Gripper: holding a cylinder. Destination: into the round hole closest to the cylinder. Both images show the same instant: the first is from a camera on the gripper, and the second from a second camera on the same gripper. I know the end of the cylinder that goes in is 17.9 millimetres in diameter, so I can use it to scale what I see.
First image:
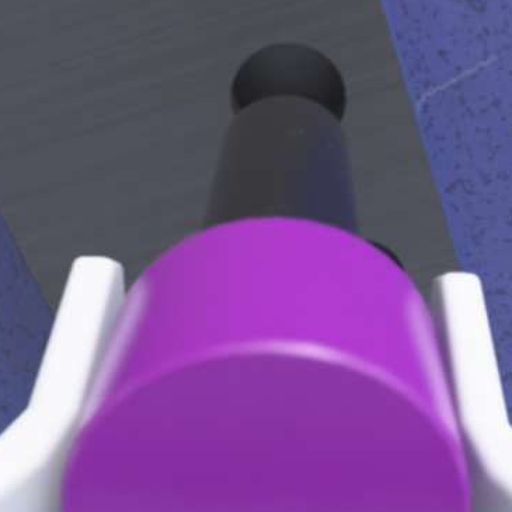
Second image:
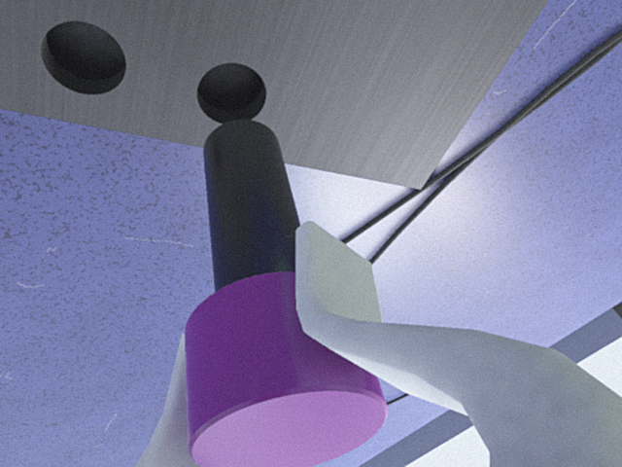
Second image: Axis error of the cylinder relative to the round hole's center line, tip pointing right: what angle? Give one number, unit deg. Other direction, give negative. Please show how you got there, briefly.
Tip at (242, 152)
50 mm back along its center line: (273, 334)
If it were straight, that would be at (273, 334)
The difference has a component of 0.0 px left
At about 6.1 px/mm, that's 0.0 / 6.1 = 0.0 mm
Its back end leans asin(0.0 / 50) = 0° that way
Answer: 0

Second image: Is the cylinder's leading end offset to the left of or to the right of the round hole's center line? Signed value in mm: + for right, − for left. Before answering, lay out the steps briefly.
Tip at (242, 152), round hole at (232, 95)
Gap along the axis ≈ 25.3 mm
Pushed straight in, it lands at (232, 95)
Its miss has a component of 0.0 px right
Scale that way ≈ 3.74 px/mm
Offset = 0.0 / 3.74 = 0.0 mm
Answer: 0.0
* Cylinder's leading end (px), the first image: (285, 157)
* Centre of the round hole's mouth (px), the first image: (288, 99)
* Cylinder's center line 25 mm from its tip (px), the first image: (281, 241)
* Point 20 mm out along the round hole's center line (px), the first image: (286, 143)
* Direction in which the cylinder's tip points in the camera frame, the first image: [-0.05, -0.41, 0.91]
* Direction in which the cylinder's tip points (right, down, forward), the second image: [-0.20, -0.71, 0.67]
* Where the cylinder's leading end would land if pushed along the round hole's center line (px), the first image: (288, 99)
